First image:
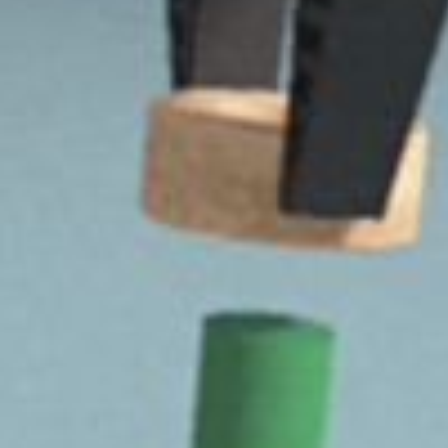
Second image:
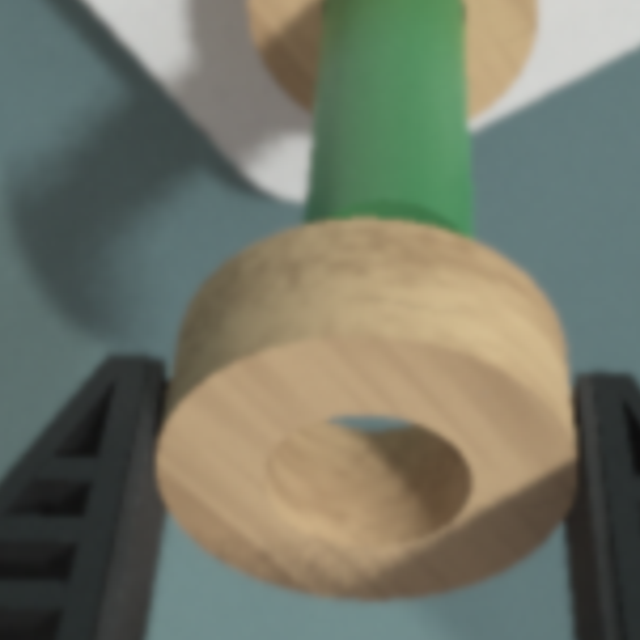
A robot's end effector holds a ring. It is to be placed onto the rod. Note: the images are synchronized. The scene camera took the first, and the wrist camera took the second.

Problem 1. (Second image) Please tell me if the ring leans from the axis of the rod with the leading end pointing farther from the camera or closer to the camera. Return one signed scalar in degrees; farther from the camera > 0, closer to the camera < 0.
0

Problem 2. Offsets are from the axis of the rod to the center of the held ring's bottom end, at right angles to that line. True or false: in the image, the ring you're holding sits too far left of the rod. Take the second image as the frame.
True

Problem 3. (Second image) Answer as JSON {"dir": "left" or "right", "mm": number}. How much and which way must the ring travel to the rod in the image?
{"dir": "right", "mm": 1}

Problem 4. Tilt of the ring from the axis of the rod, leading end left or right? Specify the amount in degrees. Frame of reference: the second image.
0°
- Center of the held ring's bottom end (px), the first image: [276, 221]
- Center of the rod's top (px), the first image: [269, 326]
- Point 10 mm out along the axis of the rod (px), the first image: [278, 232]
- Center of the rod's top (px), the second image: [387, 269]
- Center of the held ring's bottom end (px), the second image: [372, 366]
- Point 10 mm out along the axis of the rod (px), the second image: [384, 357]
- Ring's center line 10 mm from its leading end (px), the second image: [368, 468]
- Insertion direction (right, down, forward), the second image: [0.00, -0.74, 0.67]
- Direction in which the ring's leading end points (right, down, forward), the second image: [0.00, -0.74, 0.67]
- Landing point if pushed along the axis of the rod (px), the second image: [375, 268]
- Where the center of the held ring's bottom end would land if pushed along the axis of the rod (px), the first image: [266, 324]
